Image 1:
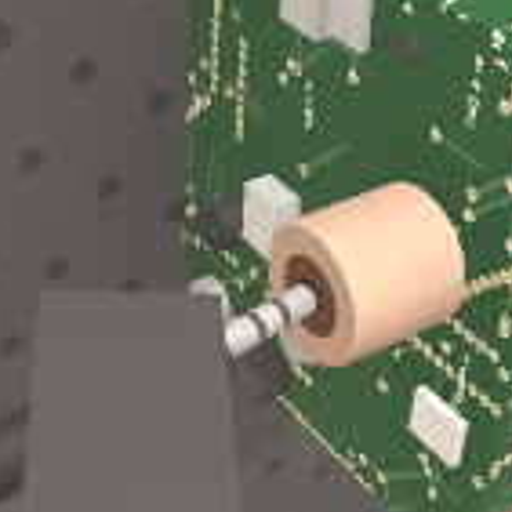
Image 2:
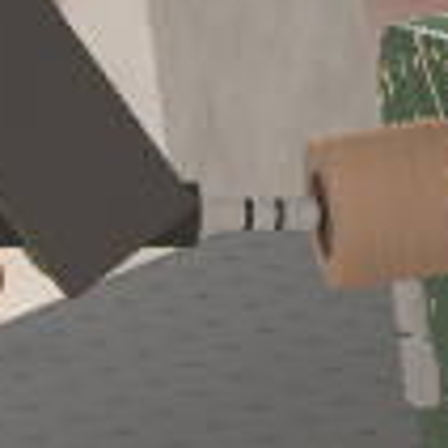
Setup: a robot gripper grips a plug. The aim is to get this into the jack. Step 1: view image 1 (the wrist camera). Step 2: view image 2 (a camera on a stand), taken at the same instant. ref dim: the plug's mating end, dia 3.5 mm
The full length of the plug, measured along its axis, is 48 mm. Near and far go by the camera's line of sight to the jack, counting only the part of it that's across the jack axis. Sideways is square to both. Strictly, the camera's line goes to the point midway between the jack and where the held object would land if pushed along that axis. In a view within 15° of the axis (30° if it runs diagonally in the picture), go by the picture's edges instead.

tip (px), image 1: [307, 297]
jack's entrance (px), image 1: [310, 295]
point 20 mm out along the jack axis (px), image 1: [150, 356]
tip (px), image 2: [318, 214]
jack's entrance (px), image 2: [321, 214]
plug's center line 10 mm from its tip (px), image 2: [230, 214]
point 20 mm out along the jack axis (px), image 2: [146, 242]
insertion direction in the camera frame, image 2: [0.98, -0.16, 0.13]
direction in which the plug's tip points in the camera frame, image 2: [0.99, -0.01, 0.16]
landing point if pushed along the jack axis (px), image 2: [321, 214]
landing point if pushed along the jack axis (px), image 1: [310, 296]
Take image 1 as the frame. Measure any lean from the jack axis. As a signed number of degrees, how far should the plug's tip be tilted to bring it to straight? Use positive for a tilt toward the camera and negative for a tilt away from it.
+6°
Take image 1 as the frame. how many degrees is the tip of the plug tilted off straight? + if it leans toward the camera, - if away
-6°
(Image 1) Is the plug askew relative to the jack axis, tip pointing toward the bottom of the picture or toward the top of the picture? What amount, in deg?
up, 7°
